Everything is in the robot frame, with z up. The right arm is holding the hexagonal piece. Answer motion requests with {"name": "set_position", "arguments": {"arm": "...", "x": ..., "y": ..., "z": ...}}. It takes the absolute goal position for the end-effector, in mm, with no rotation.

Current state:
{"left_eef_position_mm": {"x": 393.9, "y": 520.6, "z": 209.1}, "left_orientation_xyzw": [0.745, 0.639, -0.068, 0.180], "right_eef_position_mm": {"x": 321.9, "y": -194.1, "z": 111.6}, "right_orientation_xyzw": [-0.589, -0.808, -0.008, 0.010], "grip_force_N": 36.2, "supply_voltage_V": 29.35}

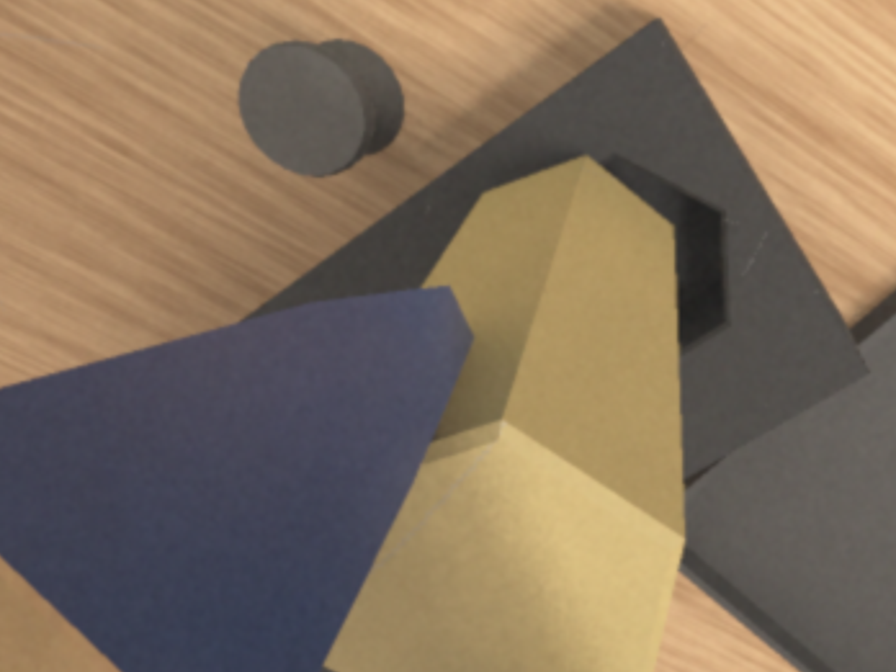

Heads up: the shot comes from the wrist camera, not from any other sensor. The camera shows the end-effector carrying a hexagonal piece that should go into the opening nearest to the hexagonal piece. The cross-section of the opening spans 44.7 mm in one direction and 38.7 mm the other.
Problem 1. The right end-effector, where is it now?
{"x": 321.9, "y": -194.1, "z": 111.6}
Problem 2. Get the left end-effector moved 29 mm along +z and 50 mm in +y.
{"name": "set_position", "arguments": {"arm": "left", "x": 393.9, "y": 570.6, "z": 238.1}}
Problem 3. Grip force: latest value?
36.2 N
